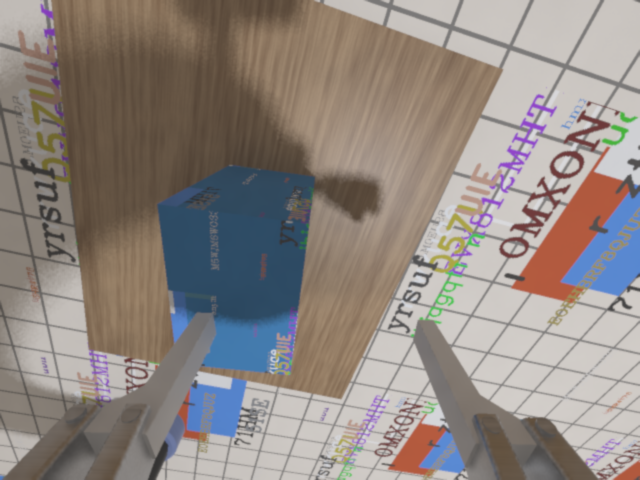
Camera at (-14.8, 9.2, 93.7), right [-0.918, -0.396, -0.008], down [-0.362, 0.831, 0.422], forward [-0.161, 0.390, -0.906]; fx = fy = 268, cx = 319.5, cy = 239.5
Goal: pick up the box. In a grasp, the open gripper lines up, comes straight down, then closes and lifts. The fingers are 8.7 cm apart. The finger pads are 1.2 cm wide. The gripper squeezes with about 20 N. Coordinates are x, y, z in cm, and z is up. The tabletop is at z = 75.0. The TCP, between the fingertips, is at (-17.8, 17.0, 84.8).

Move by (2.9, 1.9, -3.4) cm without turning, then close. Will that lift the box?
Yes.

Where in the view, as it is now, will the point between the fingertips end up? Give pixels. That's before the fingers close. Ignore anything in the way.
(256, 291)

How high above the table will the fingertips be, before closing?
6.3 cm

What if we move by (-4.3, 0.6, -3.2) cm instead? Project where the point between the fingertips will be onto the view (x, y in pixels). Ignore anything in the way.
(380, 317)

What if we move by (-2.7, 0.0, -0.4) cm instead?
(369, 338)
